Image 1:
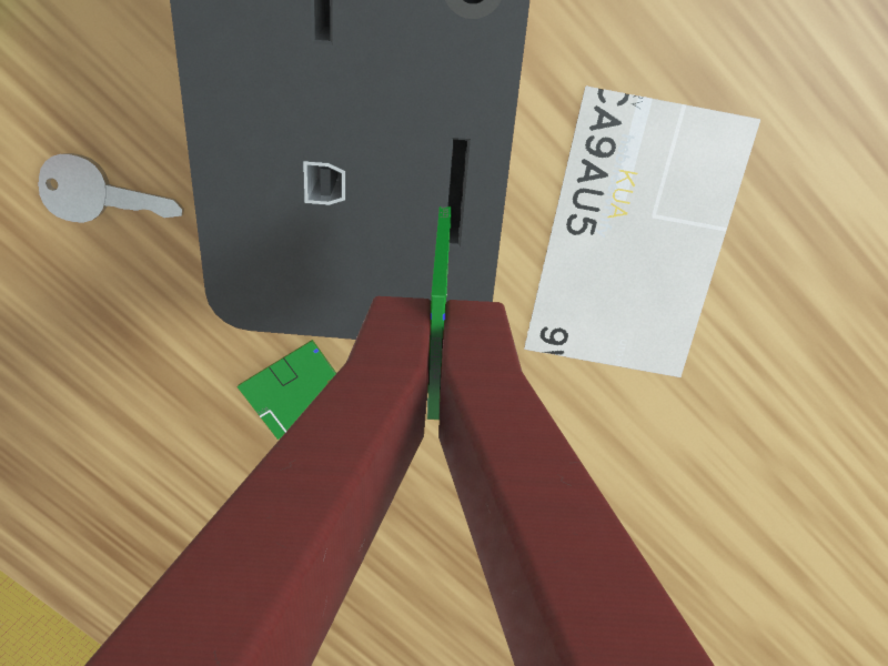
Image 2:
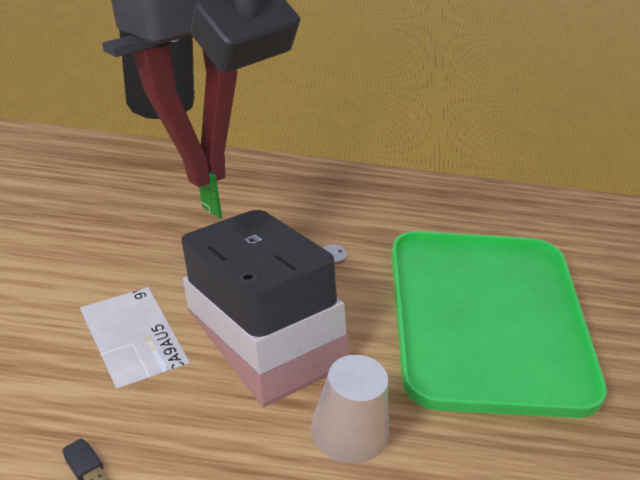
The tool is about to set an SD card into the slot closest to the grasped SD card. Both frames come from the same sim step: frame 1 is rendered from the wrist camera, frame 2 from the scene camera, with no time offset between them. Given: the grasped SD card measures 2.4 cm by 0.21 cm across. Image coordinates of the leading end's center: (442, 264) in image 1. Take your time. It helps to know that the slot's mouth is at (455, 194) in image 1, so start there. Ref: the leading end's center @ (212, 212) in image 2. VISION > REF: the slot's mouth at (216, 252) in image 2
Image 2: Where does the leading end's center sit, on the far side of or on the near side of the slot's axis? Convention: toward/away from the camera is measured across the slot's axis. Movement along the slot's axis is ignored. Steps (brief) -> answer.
Image 2: leading end at (212, 212), slot at (216, 252)
Image 1: leading end at (442, 264), slot at (455, 194)
Let g be the gap along the axis, d the offset away from image 2's camera, and s the offset to the right in image 2
s ≈ 0.9 mm
In image 2 it looks 27.6 mm out along the axis: 0.88 g + 0.48 d = 27.6
In image 1 it looks 13.3 mm out along the axis: 0.4 g + 0.83 d - 0.39 s = 13.3
Solving: g = 30.4 mm, d = 1.8 mm
Answer: far side
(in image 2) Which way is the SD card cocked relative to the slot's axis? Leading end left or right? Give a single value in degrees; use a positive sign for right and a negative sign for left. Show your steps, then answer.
Leading end at (212, 212)
20 mm back along its center line: (208, 186)
If it were straight, that would be at (208, 186)
The difference has a component of 0.2 px left
At about 1.5 px/mm, that's 0.2 / 1.5 = 0.1 mm
Its rear end leans asin(0.1 / 20) = 0° that way
Answer: 0
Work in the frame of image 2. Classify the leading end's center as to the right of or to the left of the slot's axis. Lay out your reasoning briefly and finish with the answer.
Leading end at (212, 212), slot at (216, 252)
Gap along the axis ≈ 30.5 mm
Pushed straight in, it lands at (218, 251)
Its miss has a component of 1.3 px right
Scale that way ≈ 1.44 px/mm
Offset = 1.3 / 1.44 = 0.9 mm
Answer: right
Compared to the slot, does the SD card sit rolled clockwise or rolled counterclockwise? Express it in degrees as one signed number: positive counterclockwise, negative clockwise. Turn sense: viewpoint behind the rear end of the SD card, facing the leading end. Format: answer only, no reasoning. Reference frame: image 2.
2
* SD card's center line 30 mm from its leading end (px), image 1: (436, 354)
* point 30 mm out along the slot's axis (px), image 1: (450, 258)
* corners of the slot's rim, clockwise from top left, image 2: (206, 247), (210, 245), (227, 258), (223, 260)
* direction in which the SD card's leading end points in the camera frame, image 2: [0.08, 0.87, 0.49]
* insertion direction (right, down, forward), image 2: [0.07, 0.88, 0.48]
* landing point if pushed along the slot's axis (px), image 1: (448, 198)
